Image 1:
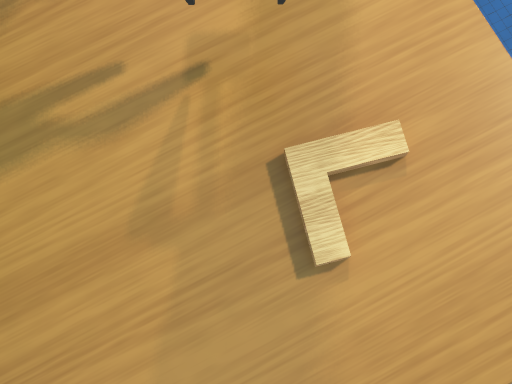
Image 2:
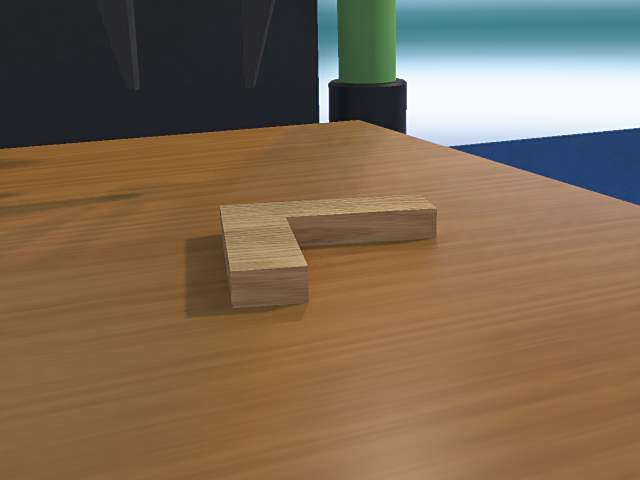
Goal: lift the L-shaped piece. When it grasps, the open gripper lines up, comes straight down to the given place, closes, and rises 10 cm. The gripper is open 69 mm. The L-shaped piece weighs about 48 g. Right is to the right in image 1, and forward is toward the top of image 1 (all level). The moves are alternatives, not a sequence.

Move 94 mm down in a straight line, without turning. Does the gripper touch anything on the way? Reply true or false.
true

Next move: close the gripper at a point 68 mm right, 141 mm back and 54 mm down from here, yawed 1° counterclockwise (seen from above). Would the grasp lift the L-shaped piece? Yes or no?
Yes

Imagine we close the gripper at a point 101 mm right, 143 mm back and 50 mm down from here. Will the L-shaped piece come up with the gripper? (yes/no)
no

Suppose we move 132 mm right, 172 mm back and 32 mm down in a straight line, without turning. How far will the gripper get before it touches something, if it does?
All the way

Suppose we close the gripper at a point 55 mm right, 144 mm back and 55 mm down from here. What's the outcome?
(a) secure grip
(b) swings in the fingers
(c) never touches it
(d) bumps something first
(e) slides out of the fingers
a

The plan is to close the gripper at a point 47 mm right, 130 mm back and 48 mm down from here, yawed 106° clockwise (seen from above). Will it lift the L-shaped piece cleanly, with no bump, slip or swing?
No

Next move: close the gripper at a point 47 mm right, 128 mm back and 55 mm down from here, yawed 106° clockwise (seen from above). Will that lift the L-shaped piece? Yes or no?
No

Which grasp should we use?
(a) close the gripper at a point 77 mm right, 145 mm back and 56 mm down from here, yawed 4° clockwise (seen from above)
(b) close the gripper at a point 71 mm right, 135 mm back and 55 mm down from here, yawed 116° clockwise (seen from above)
(a)

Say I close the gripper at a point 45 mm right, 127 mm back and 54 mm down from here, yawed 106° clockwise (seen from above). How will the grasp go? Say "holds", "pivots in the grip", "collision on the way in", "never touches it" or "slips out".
slips out

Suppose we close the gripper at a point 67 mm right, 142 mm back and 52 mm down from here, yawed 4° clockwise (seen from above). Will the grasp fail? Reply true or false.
false

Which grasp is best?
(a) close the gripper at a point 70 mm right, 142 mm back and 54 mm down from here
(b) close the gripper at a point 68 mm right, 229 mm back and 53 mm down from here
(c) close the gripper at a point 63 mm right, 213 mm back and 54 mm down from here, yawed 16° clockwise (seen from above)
(a)

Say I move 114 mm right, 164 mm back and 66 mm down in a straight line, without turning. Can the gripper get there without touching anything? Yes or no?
No
